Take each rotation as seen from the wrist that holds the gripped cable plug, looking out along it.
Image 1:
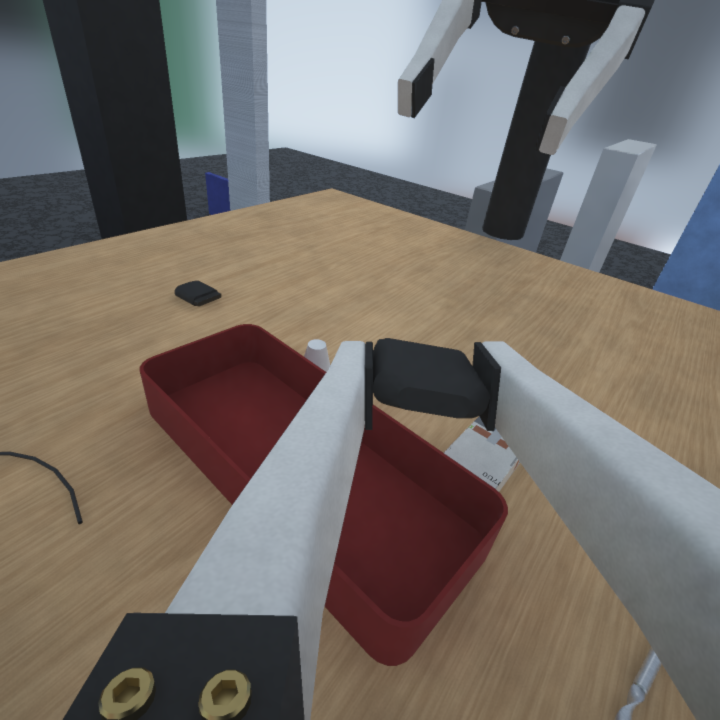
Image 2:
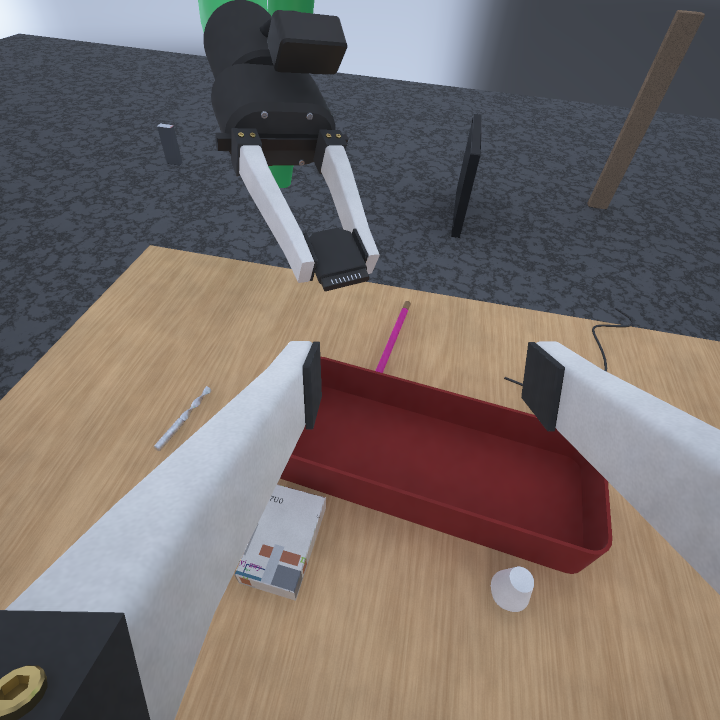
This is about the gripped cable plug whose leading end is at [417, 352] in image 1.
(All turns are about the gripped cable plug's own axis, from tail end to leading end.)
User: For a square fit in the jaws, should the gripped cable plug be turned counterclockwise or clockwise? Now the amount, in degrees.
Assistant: 10° counterclockwise
